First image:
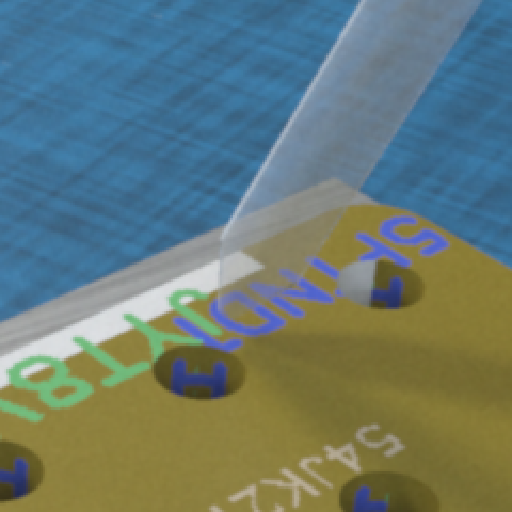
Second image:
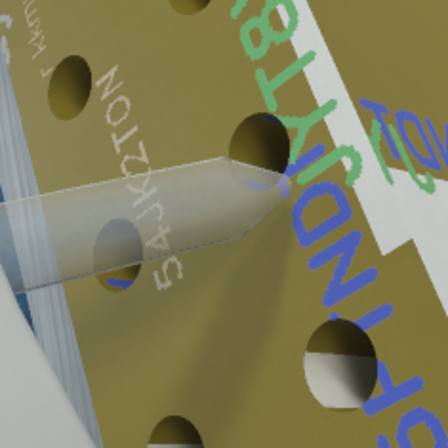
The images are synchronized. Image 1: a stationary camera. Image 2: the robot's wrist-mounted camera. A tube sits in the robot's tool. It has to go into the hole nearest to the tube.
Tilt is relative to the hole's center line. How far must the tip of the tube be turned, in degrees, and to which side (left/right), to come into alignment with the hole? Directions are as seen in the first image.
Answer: 20.5 degrees, right

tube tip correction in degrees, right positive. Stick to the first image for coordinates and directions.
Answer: 20.5

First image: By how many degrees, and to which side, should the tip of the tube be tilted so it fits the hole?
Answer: 20.5° to the right

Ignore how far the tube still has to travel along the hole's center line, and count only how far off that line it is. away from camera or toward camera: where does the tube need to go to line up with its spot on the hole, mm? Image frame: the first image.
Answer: toward camera, 7.6 mm

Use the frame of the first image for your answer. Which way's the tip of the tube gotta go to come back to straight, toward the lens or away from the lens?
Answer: Toward

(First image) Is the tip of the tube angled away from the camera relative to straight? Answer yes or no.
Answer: yes

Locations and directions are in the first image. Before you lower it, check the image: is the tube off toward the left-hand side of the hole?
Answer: No

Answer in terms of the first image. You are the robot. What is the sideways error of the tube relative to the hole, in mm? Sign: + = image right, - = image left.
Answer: +2.3 mm

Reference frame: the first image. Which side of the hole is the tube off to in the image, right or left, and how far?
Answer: Right, 2.3 mm
